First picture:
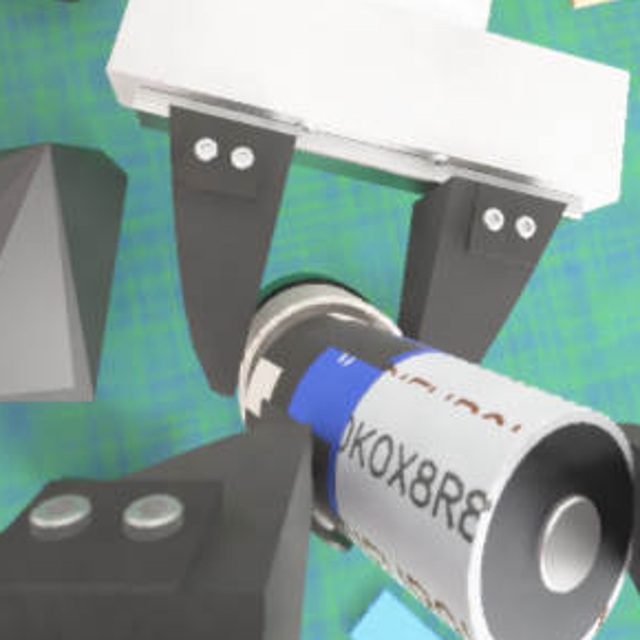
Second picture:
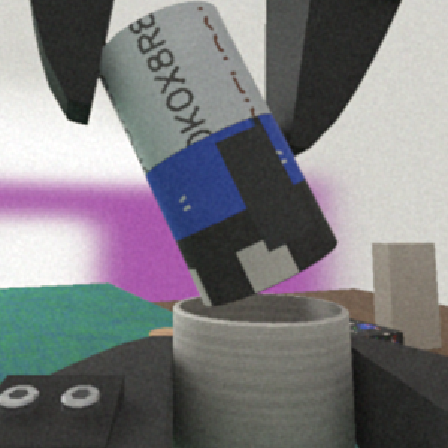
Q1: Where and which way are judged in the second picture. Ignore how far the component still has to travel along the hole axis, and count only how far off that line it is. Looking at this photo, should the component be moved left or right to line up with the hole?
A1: It should be moved left.
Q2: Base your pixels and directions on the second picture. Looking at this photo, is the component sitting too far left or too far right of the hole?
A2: It's sitting too far right.
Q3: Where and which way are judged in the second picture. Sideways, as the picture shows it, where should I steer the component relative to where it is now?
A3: Further left
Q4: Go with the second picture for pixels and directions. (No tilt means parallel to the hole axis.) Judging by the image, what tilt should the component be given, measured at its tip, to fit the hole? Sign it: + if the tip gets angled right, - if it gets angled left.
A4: -25.3°
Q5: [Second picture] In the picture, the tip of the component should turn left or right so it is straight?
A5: left
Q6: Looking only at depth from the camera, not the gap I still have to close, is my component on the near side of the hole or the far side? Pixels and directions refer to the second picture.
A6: It's on the far side.
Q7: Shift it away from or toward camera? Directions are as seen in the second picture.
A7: Toward
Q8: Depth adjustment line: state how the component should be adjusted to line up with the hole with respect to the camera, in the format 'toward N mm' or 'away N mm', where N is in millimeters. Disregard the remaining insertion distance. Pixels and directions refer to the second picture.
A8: toward 1 mm
